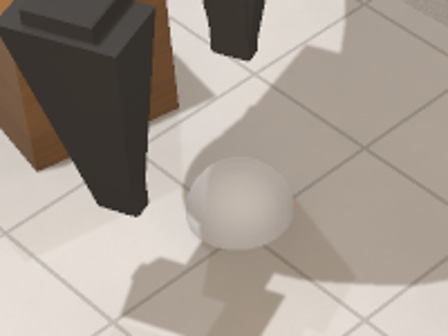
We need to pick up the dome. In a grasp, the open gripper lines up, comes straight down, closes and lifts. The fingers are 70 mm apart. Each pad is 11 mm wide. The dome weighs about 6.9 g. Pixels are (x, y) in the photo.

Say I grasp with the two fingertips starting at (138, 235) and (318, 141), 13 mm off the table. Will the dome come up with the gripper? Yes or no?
No
